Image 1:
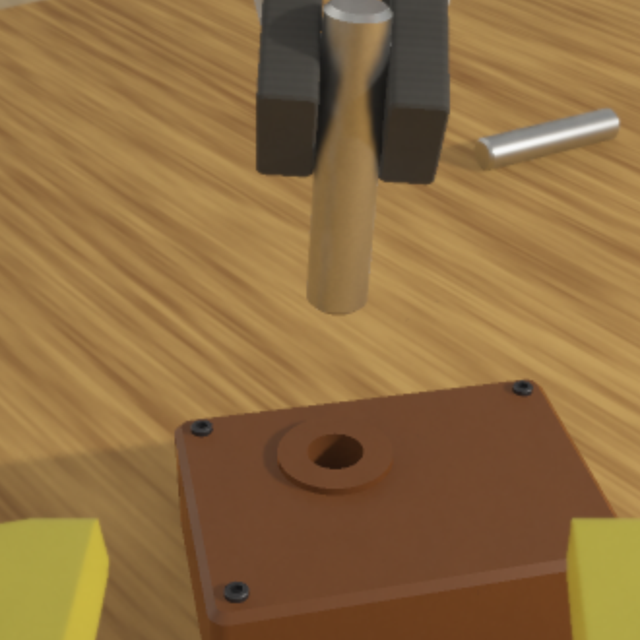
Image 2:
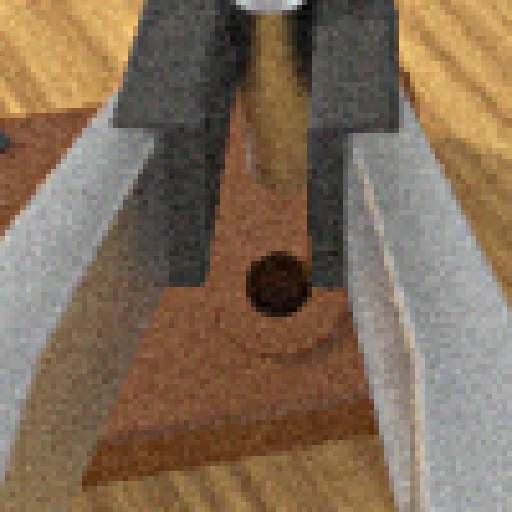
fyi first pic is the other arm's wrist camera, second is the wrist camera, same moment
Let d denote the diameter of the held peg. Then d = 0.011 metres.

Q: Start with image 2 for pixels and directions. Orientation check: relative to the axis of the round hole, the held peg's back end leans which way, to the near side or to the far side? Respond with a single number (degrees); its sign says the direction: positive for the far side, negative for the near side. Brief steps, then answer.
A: Bottom at (285, 161)
30 mm back along its center line: (277, 66)
If it were straight, that would be at (289, 67)
The difference has a component of 0.1 px to the far side
At about 6.93 px/mm, that's 0.1 / 6.93 = 0.0 mm
Its back end leans asin(0.0 / 30) = 0° that way
=> 0

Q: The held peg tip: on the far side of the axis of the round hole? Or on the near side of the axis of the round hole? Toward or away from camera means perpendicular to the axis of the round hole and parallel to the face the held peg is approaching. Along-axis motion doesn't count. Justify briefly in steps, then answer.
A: Image 2: bottom at (285, 161), round hole at (278, 285)
Image 1: bottom at (336, 301), round hole at (335, 451)
Let g be the gap along the axis, d the offset away from image 2's camera, and s the offset to the right in image 2
s ≈ 0.2 mm
In image 2 it looks 17.4 mm out along the axis: 0.32 g + 0.95 d = 17.4
In image 1 it looks 26.8 mm out along the axis: 0.78 g - 0.62 d - 0.01 s = 26.8
Solving: g = 38.6 mm, d = 5.3 mm
=> far side

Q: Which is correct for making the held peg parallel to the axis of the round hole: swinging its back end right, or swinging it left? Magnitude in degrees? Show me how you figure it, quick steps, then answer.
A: Bottom at (285, 161)
30 mm back along its center line: (277, 66)
If it were straight, that would be at (289, 67)
The difference has a component of 12.3 px left
At about 7.7 px/mm, that's 12.3 / 7.7 = 1.6 mm
Its back end leans asin(1.6 / 30) = 3° that way, so its bottom points right
=> right, 3 degrees

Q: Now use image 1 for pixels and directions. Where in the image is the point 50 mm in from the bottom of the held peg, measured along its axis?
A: (356, 35)

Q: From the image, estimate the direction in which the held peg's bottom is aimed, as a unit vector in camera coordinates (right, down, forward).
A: [-0.10, 0.83, 0.55]

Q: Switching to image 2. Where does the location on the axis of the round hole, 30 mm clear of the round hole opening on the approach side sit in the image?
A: (281, 217)

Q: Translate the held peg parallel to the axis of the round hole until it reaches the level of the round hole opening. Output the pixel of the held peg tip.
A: (281, 254)

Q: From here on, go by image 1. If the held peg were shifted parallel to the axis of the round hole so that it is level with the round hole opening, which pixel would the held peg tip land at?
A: (334, 467)
